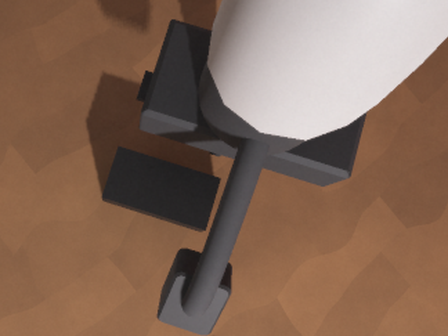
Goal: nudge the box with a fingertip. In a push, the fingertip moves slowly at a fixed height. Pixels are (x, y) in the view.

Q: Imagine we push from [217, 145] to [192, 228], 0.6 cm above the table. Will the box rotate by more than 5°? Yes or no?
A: Yes
